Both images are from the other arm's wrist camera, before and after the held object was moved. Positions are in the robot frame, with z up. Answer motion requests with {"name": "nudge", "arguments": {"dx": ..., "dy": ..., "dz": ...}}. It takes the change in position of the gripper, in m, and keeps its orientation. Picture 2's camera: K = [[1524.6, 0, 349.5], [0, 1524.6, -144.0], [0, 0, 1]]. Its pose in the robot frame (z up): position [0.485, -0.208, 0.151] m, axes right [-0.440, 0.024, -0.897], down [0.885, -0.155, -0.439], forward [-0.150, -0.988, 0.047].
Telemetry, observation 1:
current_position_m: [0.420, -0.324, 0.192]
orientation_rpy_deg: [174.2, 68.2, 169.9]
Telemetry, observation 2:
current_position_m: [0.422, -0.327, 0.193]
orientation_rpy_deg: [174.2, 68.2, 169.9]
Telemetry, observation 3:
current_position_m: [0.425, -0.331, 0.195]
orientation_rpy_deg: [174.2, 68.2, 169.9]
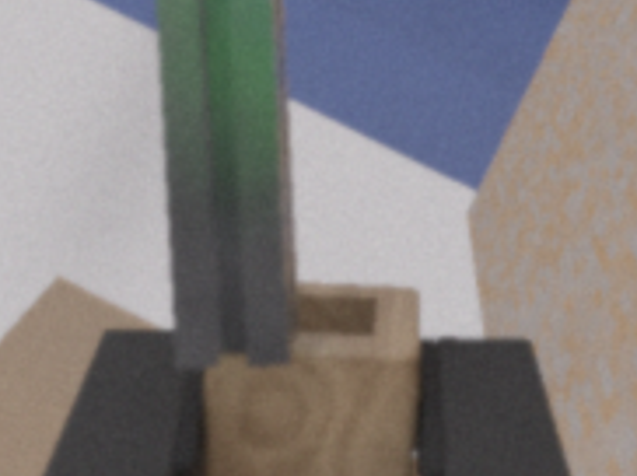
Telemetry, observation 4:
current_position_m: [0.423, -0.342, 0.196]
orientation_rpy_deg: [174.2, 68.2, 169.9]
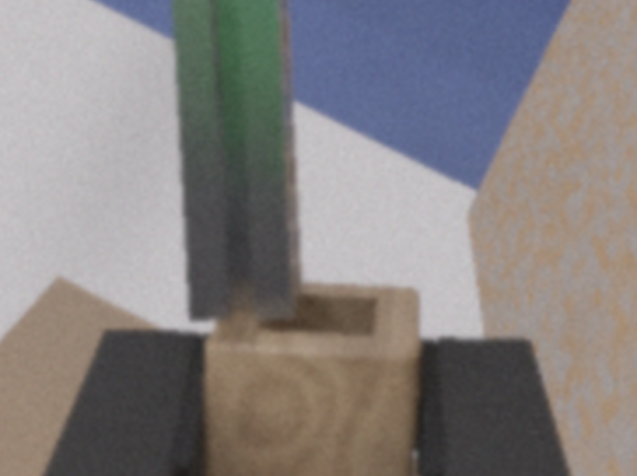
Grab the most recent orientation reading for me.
[174.2, 68.2, 169.9]
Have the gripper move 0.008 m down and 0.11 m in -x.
{"name": "nudge", "arguments": {"dx": -0.110, "dy": 0.000, "dz": -0.008}}
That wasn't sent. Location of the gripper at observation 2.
[0.422, -0.327, 0.193]
